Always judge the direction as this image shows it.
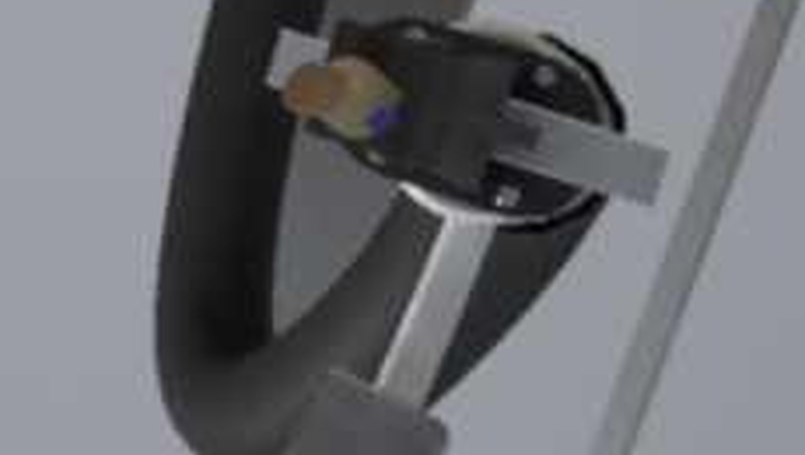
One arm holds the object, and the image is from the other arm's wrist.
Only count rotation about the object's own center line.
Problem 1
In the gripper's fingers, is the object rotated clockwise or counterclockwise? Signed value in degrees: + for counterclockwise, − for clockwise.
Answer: -25.3

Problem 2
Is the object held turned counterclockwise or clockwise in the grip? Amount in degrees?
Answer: Clockwise, 25.3°
